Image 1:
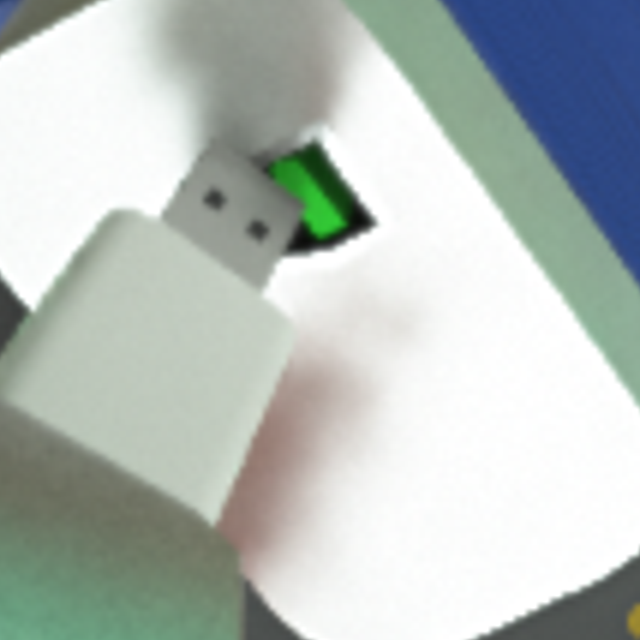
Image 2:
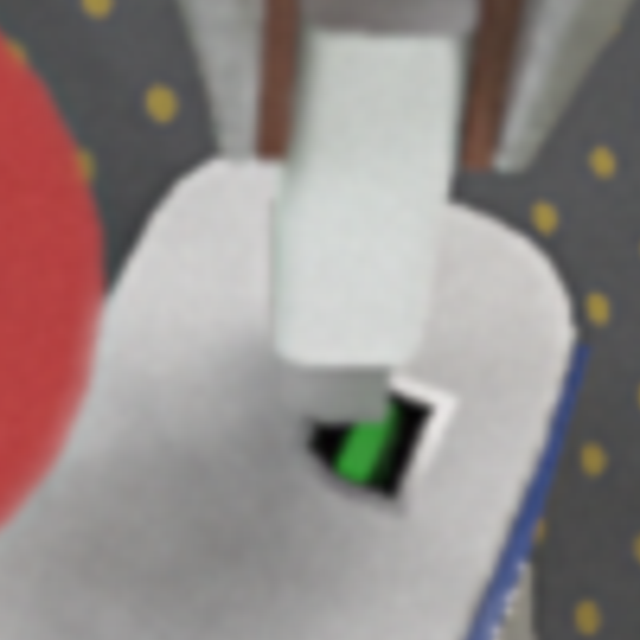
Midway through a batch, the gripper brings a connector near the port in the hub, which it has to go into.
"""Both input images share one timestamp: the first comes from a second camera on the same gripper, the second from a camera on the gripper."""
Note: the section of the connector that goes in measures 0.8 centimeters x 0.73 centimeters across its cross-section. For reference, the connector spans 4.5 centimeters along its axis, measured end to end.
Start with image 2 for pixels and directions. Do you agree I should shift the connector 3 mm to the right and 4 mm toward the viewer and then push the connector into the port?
Not yet. Tilt the connector's back end 7° toward the viewer, pivoting on its tip. Roll it 23° clockwise, as seen from its back end. Then make that move, and push it straight in.
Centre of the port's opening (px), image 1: (305, 205)
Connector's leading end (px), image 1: (232, 206)
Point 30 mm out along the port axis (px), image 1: (198, 554)
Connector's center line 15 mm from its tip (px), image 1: (156, 340)
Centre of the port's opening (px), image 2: (368, 433)
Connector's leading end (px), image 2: (332, 376)
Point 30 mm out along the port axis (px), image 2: (397, 221)
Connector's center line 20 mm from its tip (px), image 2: (353, 209)
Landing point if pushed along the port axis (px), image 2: (331, 380)
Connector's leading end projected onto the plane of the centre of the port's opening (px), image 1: (234, 200)
